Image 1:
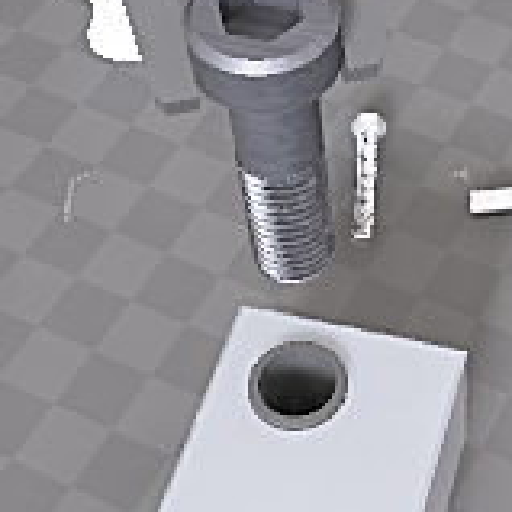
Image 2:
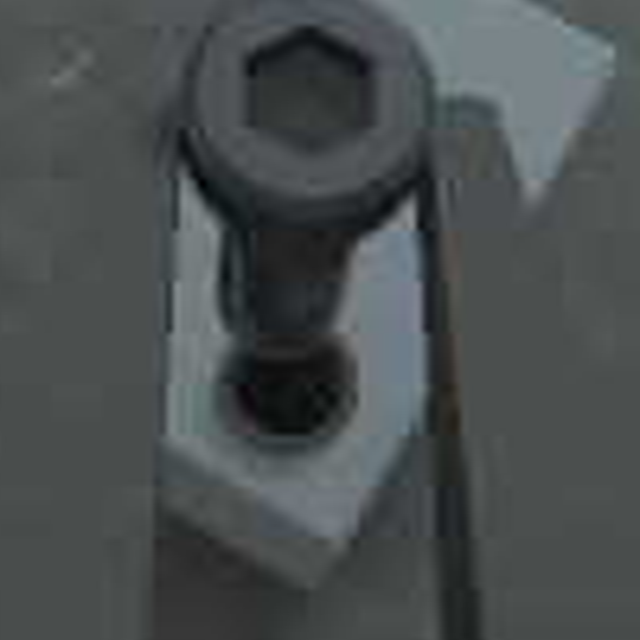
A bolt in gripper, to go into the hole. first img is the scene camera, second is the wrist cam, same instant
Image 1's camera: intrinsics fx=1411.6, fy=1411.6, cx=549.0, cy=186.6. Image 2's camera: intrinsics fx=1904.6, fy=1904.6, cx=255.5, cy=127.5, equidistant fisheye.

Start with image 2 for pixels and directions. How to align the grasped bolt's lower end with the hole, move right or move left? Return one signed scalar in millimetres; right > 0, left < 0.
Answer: 2.4

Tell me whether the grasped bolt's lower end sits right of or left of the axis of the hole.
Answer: Left

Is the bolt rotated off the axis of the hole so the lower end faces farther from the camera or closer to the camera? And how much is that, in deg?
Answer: 0°

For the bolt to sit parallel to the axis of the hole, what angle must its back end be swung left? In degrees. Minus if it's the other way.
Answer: 0

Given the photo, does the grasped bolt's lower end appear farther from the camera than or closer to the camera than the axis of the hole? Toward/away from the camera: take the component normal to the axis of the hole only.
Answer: Closer
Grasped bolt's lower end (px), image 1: (294, 252)
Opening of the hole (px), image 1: (297, 382)
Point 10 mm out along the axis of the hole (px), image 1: (292, 350)
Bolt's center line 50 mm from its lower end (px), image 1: (261, 11)
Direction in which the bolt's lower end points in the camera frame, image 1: [-0.06, 0.61, 0.79]
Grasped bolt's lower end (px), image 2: (278, 301)
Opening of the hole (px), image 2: (288, 381)
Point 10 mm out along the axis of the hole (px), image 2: (292, 358)
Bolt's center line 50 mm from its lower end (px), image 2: (309, 91)
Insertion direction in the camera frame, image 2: [-0.03, 0.38, 0.92]
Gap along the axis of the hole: 34.4 mm
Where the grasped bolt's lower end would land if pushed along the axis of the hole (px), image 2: (265, 392)
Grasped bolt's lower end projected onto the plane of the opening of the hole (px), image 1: (311, 371)
